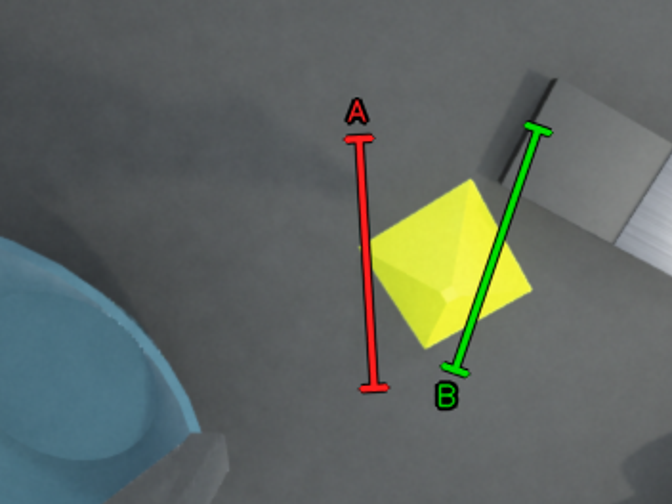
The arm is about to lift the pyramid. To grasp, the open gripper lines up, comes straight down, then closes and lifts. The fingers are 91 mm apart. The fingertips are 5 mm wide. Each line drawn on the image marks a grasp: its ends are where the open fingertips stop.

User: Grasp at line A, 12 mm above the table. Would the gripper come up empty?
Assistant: Yes.
